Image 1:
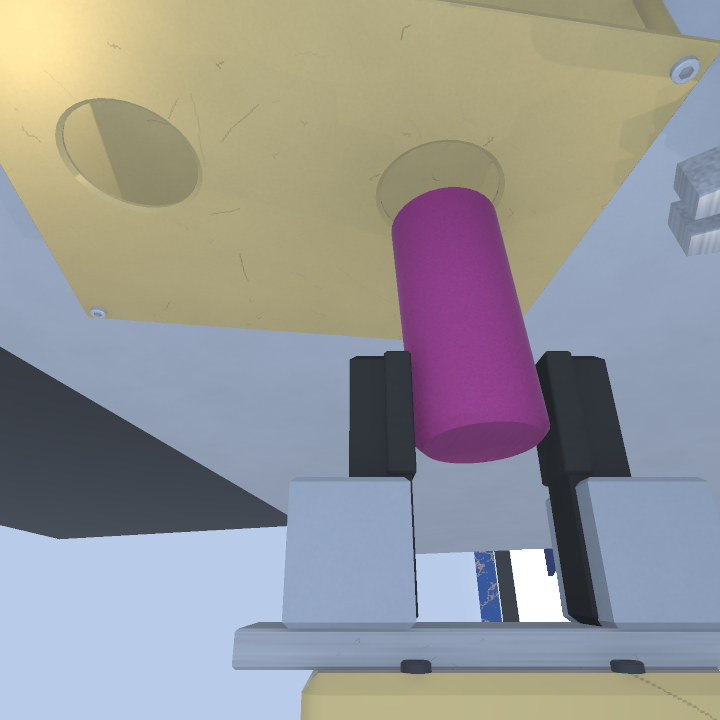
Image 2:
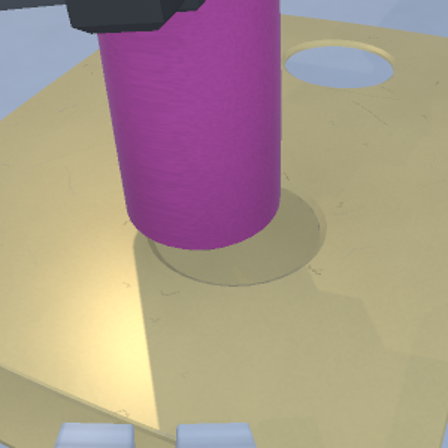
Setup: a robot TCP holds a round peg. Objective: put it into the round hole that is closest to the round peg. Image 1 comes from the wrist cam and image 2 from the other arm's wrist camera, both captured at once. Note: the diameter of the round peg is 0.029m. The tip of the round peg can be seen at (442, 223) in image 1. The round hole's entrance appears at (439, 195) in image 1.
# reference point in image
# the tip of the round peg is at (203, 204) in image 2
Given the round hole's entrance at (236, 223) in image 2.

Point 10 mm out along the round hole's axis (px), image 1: (442, 222)
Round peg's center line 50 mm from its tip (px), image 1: (470, 382)
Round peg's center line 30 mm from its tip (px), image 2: (191, 61)
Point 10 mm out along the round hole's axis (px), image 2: (235, 180)
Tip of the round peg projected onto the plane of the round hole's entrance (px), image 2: (204, 223)
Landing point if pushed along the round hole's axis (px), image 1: (441, 211)
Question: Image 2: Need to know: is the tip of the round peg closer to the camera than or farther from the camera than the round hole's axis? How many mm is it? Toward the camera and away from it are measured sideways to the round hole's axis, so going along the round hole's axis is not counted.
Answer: Farther, 0.5 mm
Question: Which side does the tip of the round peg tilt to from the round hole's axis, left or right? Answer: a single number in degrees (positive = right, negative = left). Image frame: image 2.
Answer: 1
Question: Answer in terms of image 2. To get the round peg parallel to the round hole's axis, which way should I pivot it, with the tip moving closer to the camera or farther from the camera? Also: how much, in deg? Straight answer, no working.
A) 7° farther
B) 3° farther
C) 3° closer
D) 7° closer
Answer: C
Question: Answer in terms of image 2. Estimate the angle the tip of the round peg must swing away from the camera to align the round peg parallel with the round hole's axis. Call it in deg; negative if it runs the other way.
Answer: -3
